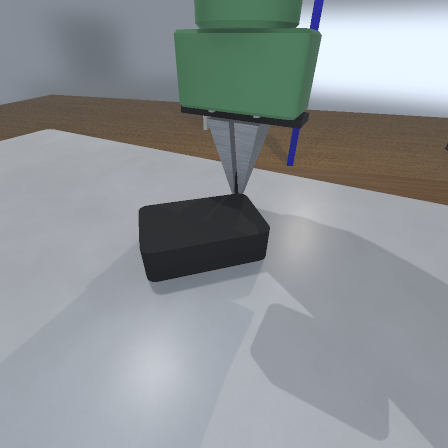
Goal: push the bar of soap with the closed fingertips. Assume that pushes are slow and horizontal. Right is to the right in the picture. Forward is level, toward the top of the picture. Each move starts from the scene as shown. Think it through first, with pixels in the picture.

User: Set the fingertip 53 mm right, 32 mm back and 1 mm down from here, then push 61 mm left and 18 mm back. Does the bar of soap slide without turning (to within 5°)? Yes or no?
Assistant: Center of mass: [202, 232]
Path: [306, 214] to [230, 227]
Looking along the push, its line passes 1 mm left of the center of mass.
That leaves almost no lever to turn it.
Answer: Yes

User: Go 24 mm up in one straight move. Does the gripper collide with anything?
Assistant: Path of the gripper's tip: [237, 193] to [238, 168]
Height above the table: 13 mm to 38 mm
Nothing is in the way.
Answer: No

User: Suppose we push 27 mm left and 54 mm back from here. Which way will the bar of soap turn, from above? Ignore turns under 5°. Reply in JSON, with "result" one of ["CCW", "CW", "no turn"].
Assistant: Center of mass: [202, 232]
Path: [237, 193] to [203, 229]
The line of the push goes through the center of mass.
The fingertip meets that side 43° from head-on, so it slides along it, and the force ends up left of the center of mass.
That turns it clockwise.
Answer: {"result": "CW"}

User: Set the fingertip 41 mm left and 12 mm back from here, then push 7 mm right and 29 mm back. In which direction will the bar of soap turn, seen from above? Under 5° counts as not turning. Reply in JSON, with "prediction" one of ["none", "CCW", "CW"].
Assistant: Center of mass: [202, 232]
Path: [190, 200] to [196, 219]
Looking along the push, its line passes 2 mm right of the center of mass.
That leaves almost no lever to turn it.
Answer: {"prediction": "none"}

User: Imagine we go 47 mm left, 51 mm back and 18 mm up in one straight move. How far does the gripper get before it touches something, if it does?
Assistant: Path of the gripper's tip: [237, 193] to [173, 205]
Height above the table: 13 mm to 32 mm
After 24 mm, a finger hits the bar of soap at [223, 195].
Answer: About 24 mm
